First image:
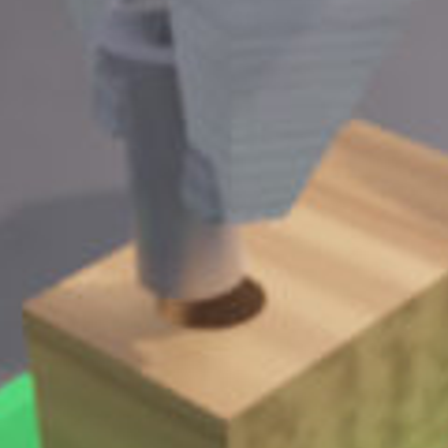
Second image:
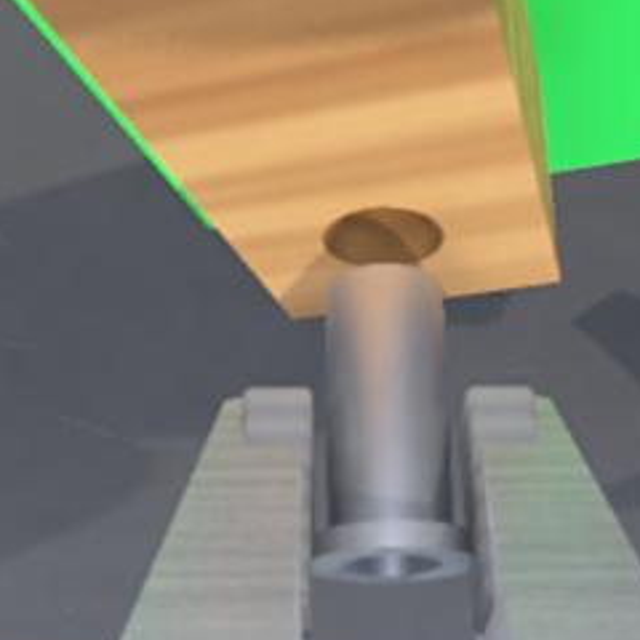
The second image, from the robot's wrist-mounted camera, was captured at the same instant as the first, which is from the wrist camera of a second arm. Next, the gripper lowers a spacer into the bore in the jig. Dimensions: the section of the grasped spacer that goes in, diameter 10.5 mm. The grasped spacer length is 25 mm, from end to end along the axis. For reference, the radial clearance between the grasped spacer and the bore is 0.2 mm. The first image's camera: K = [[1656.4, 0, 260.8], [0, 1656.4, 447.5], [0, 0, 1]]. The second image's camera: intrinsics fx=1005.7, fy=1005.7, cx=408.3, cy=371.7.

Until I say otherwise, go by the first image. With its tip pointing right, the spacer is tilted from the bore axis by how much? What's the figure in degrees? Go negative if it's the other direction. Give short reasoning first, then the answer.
Tip at (190, 270)
10 mm back along its center line: (184, 179)
If it were straight, that would be at (184, 179)
The difference has a component of 0.0 px left
At about 10.76 px/mm, that's 0.0 / 10.76 = 0.0 mm
Its back end leans asin(0.0 / 10) = 0° that way
Answer: 0
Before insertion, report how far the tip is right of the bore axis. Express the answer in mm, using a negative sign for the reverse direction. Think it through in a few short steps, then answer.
Tip at (190, 270), bore at (211, 299)
Gap along the axis ≈ 4.2 mm
Pushed straight in, it lands at (192, 306)
Its miss has a component of 19.5 px left
Scale that way ≈ 10.14 px/mm
Offset = 19.5 / 10.14 = 1.9 mm
Answer: -1.9
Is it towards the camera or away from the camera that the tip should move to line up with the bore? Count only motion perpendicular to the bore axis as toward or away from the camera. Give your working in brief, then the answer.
The first image: tip at (190, 270), bore at (211, 299)
The second image: tip at (384, 291), bore at (383, 239)
Let g be the gap along the axis, d the offset away from the first image's camera, and s the offset to the right in the first image
s ≈ -1.9 mm
In the first image it looks 2.9 mm out along the axis: 0.83 g + 0.55 d = 2.9
In the second image it looks 0.0 mm across the axis (right is positive): -0.87 d + 0.49 s = 0.0
Solving: g = 4.2 mm, d = -1.1 mm
Answer: Away
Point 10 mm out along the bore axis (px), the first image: (207, 211)
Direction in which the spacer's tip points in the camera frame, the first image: [0.02, 0.78, 0.62]
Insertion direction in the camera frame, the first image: [0.02, 0.78, 0.62]
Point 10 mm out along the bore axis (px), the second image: (386, 340)
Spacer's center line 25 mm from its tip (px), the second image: (391, 565)
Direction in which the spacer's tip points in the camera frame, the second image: [-0.03, -0.92, 0.38]
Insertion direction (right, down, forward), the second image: [-0.03, -0.92, 0.38]
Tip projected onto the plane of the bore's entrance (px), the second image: (383, 251)
